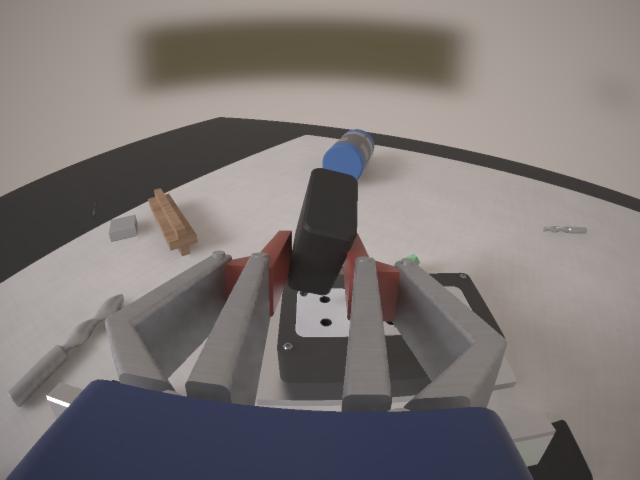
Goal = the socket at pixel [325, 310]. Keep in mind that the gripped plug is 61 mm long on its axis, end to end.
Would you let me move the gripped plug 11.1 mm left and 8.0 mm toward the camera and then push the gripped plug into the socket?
No. That move goes the wrong way. Swing the gripped plug's top 12° left and 21° away from the camera, pivoting on its bottom. Turn it 4° counterclockwise, as seen from its top. Move the gripped plug 11.1 mm right and 8.0 mm toward the camera. Then guide it straight in.
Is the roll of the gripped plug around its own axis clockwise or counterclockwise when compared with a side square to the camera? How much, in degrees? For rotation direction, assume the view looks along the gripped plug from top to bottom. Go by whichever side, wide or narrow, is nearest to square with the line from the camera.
Counterclockwise, 10°
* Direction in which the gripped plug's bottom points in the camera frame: [-0.23, 0.61, 0.75]
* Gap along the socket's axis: 15.9 mm
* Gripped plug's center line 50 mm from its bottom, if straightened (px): (305, 192)
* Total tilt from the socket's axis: 23°
